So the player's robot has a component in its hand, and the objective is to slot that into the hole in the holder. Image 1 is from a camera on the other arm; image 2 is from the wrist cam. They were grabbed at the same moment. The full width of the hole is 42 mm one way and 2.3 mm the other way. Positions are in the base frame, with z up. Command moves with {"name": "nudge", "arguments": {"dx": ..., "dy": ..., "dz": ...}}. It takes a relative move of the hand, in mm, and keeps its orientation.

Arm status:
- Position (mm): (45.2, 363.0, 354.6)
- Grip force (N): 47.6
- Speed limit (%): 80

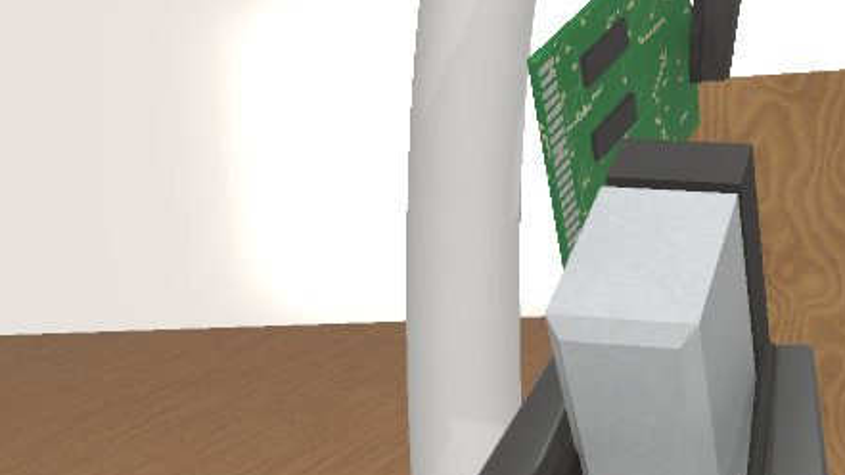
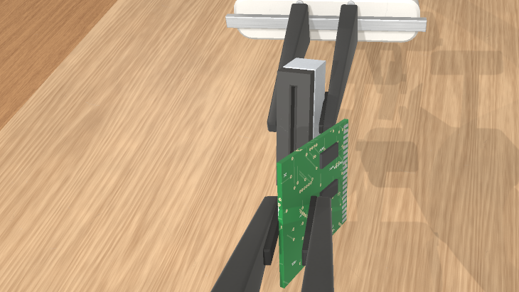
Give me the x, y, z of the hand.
(45.2, 363.0, 354.6)
